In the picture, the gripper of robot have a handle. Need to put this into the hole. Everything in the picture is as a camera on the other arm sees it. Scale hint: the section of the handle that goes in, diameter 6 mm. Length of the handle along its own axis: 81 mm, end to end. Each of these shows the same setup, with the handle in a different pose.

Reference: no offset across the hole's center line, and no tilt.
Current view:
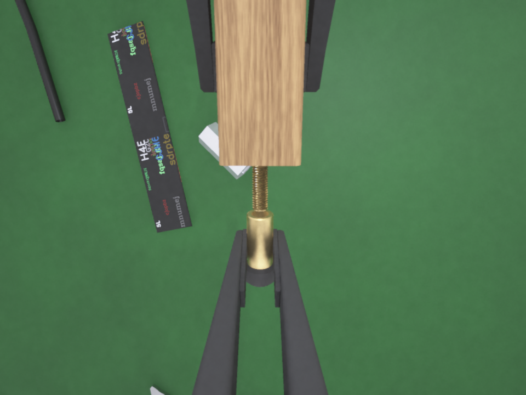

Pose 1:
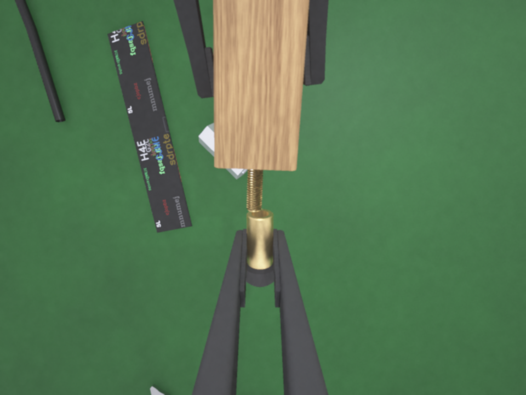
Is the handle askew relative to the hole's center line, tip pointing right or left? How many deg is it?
left, 2 degrees
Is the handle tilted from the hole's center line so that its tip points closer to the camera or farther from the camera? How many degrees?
farther, 3 degrees
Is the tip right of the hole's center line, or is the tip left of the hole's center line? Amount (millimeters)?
left, 2 mm
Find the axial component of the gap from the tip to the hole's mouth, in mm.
2 mm

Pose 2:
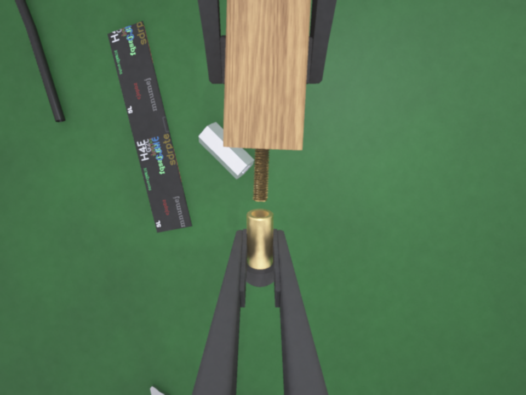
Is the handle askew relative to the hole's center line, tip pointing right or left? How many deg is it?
left, 2 degrees
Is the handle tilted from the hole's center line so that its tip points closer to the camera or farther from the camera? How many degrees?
closer, 8 degrees
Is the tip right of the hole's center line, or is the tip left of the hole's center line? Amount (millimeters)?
0 mm
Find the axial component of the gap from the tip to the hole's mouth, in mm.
5 mm

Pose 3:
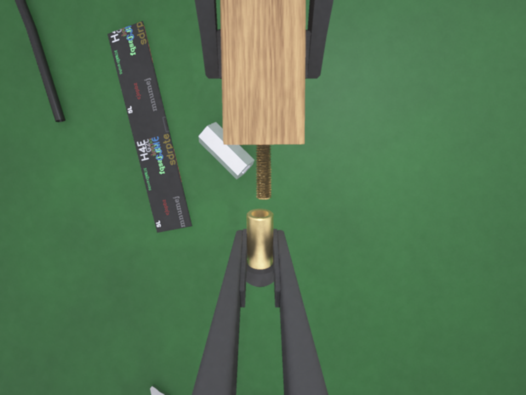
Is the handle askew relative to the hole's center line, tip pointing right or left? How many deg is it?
right, 1 degree
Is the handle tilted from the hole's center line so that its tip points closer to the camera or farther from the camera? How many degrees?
closer, 8 degrees
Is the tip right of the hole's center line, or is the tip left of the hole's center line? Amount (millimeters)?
right, 1 mm
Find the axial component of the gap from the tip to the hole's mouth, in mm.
7 mm

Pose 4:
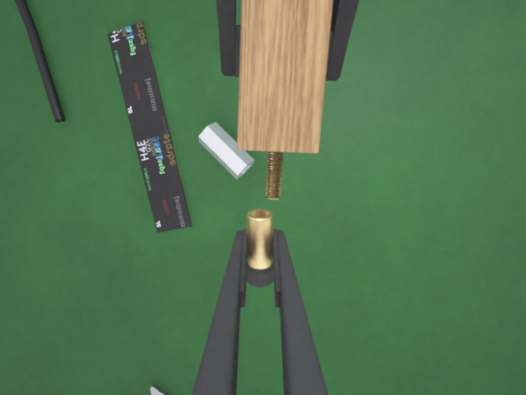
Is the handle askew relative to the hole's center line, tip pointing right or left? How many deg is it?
left, 2 degrees
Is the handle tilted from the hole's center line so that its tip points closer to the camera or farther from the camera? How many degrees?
0 degrees
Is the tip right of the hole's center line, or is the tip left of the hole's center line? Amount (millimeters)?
right, 5 mm
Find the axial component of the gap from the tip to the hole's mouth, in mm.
6 mm

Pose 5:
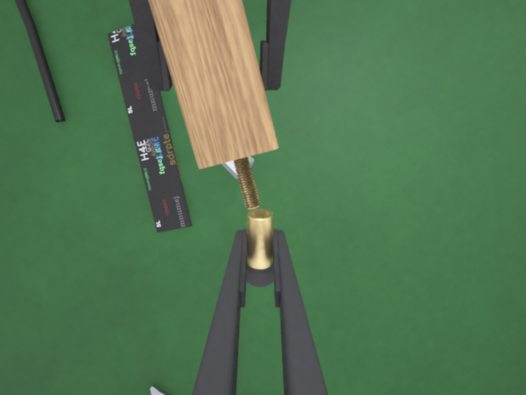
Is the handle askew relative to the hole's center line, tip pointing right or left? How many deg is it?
right, 14 degrees
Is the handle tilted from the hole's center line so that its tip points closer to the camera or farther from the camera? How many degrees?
closer, 4 degrees
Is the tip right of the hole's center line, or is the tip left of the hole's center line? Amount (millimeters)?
left, 3 mm
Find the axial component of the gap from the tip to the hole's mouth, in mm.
4 mm

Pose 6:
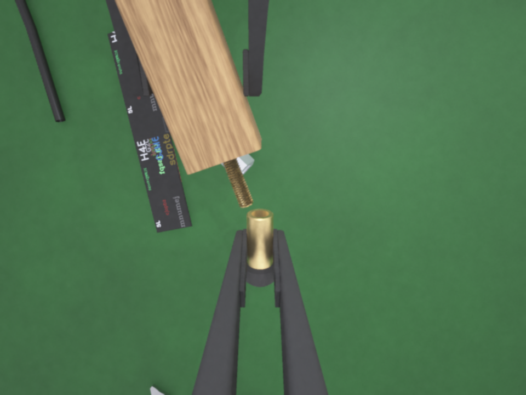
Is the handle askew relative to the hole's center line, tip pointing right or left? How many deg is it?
right, 19 degrees
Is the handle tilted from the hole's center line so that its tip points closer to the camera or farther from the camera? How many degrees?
closer, 3 degrees
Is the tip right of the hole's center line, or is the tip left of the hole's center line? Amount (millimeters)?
left, 5 mm
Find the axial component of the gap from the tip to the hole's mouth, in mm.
3 mm

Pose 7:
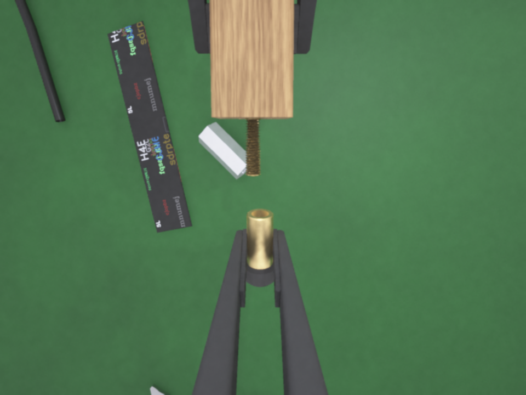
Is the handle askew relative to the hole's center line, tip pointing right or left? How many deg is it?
0 degrees
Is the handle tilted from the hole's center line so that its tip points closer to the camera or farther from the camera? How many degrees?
closer, 9 degrees
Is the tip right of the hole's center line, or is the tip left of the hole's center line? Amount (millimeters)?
left, 3 mm
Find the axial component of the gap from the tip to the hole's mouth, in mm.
15 mm
